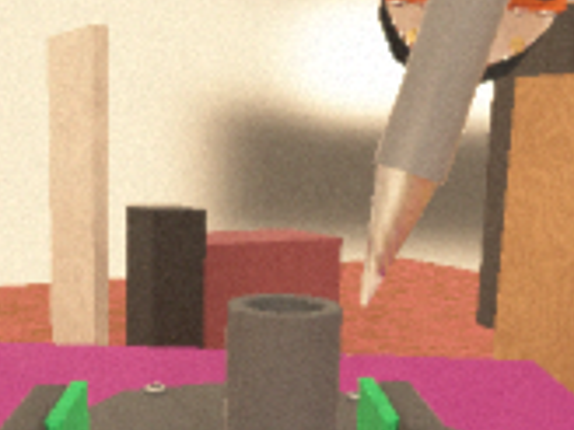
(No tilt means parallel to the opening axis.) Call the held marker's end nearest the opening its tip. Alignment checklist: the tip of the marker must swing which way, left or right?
right

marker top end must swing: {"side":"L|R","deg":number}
{"side":"L","deg":16}

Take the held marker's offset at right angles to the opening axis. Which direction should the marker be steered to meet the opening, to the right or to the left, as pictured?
It should be steered to the left.

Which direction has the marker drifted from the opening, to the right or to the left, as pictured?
It has drifted to the right.

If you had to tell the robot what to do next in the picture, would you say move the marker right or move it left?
I'd say move it left.
